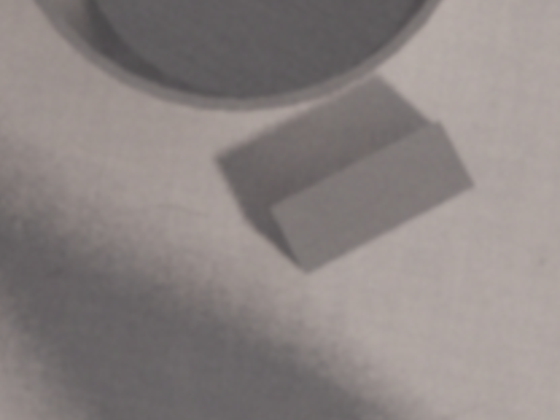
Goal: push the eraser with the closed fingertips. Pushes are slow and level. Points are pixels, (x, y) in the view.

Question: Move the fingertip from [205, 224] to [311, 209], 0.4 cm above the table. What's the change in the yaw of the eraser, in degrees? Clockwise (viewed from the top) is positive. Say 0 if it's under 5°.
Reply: 0

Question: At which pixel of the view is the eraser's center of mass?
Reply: [373, 199]

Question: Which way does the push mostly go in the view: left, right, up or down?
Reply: right
